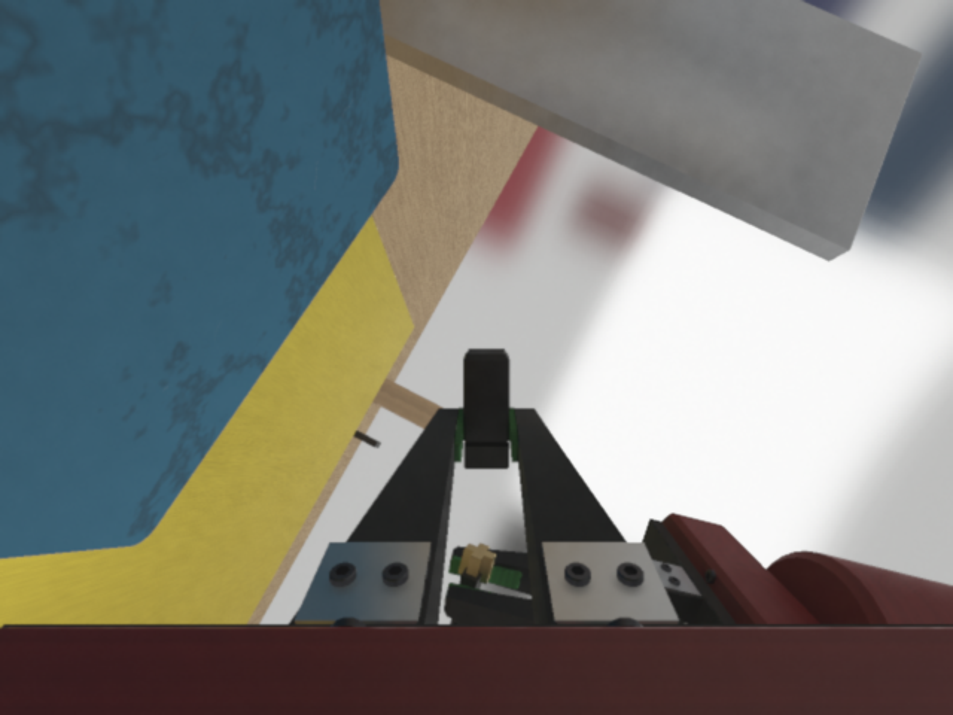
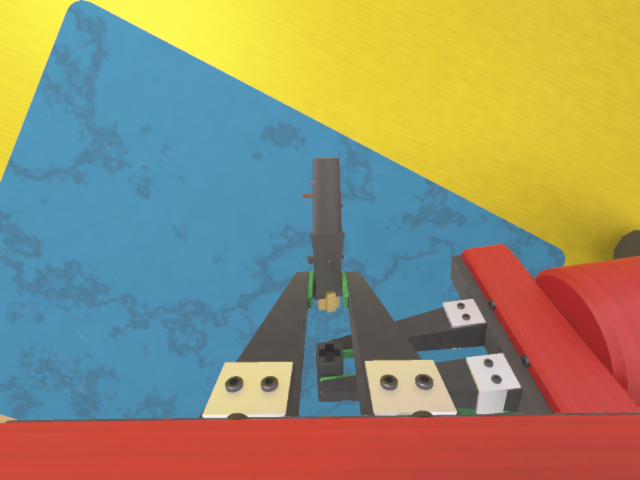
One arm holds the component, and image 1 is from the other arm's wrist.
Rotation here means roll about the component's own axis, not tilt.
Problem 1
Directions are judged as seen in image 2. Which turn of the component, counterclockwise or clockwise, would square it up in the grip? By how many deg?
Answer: Clockwise, 17°
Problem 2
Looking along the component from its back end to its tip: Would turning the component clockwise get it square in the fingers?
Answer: Yes
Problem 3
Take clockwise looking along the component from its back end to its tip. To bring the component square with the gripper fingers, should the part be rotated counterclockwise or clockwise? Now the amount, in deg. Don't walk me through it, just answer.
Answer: Clockwise, 17°
